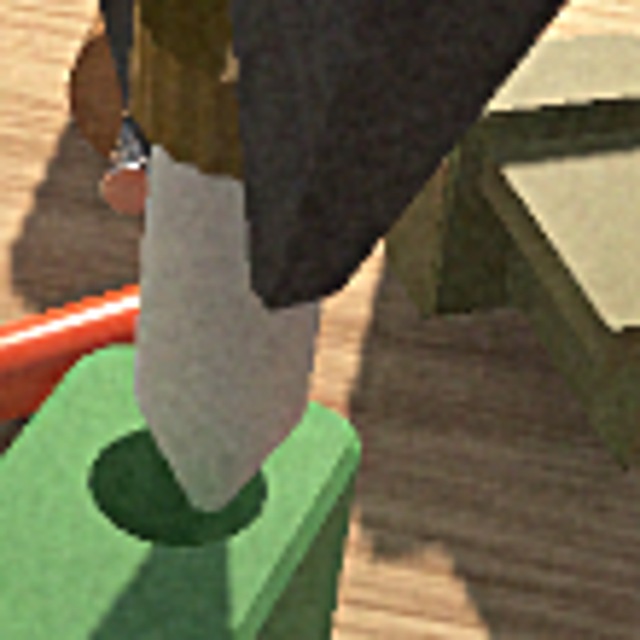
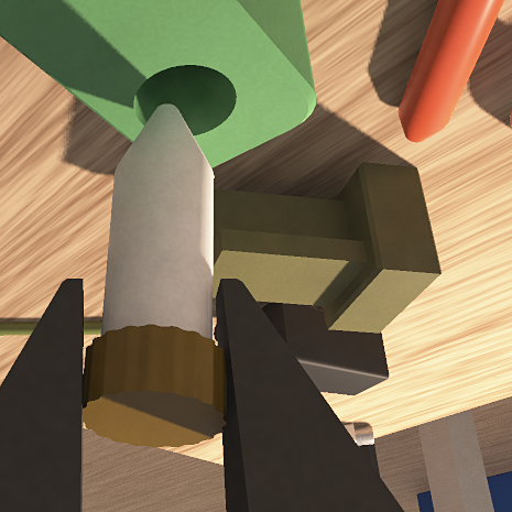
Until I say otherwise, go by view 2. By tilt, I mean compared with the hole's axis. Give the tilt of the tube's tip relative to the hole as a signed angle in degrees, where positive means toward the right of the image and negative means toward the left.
+4°
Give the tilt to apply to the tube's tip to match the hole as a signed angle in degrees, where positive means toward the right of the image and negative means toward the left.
-4°
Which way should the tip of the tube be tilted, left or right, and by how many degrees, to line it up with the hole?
Left, 4 degrees
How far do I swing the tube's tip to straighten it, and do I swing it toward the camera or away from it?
2°, toward the camera
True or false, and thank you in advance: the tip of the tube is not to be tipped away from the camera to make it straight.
True
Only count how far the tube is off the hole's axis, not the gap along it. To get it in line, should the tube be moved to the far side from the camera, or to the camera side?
To the camera side, 1 mm.
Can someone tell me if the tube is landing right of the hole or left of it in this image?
It's landing left of it.
